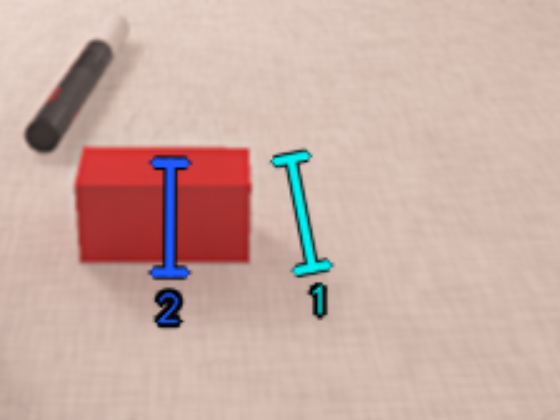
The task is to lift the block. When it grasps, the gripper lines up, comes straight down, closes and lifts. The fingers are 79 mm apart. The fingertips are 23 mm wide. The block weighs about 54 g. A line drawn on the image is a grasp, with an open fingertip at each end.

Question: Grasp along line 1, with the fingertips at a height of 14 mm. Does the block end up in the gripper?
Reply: No
